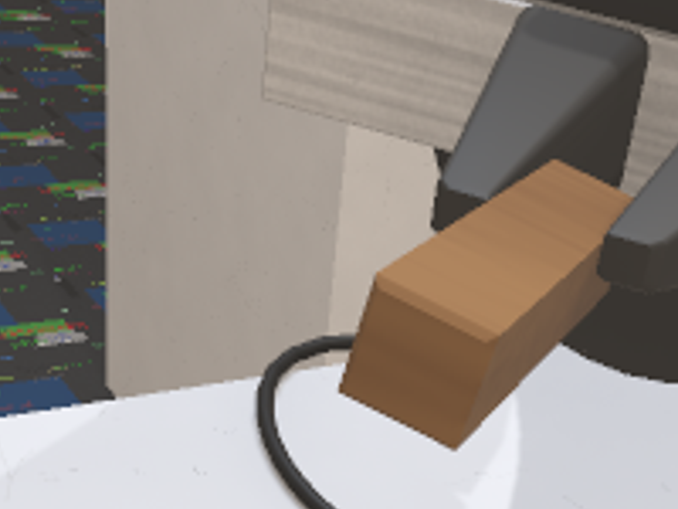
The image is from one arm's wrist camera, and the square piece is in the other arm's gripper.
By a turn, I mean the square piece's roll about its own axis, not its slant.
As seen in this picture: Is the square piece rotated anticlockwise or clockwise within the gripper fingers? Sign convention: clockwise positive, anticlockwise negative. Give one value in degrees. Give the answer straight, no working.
10
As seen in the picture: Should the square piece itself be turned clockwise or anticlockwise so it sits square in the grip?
Anticlockwise
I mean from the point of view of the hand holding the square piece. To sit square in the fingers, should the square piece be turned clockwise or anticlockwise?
Clockwise
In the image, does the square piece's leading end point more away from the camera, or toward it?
Toward
